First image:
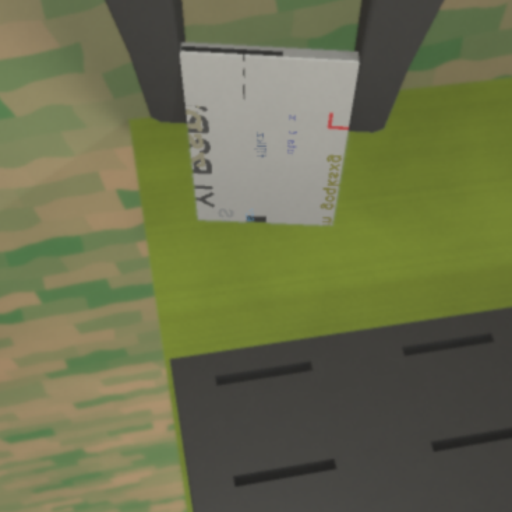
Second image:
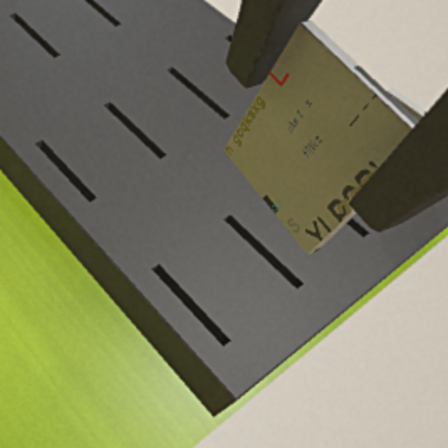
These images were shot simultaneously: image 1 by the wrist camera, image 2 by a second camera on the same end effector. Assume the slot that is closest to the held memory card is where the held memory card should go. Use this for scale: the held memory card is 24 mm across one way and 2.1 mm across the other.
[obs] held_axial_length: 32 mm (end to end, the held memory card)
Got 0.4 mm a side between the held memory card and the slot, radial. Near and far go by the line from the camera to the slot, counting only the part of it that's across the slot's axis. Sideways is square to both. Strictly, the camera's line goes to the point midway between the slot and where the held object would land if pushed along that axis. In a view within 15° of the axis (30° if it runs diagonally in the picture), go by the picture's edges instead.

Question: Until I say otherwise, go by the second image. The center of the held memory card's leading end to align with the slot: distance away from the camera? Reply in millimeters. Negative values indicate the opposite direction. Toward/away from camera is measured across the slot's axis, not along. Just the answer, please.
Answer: 3.1
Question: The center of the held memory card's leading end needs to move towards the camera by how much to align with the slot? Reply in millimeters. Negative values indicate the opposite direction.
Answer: -3.1
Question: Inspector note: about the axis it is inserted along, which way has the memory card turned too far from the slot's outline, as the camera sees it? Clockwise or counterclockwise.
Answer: clockwise
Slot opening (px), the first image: [264, 373]
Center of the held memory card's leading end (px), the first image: [265, 218]
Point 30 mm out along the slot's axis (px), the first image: [265, 304]
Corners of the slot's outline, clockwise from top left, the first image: [214, 376], [310, 361], [313, 370], [216, 385]
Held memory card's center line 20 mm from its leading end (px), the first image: [268, 126]
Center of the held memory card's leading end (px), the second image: [267, 198]
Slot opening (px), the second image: [189, 303]
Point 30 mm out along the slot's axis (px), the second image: [235, 247]
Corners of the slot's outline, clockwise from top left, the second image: [151, 268], [158, 263], [231, 340], [223, 346]
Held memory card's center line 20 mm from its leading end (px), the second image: [321, 129]
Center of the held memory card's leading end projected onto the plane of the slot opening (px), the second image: [179, 309]
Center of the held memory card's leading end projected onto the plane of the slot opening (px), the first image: [262, 361]
